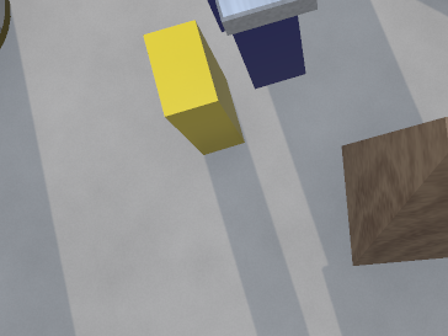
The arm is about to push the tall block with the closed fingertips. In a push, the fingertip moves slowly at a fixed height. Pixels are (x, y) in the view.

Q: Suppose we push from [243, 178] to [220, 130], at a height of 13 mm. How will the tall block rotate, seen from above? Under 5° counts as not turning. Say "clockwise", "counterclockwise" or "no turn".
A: no turn
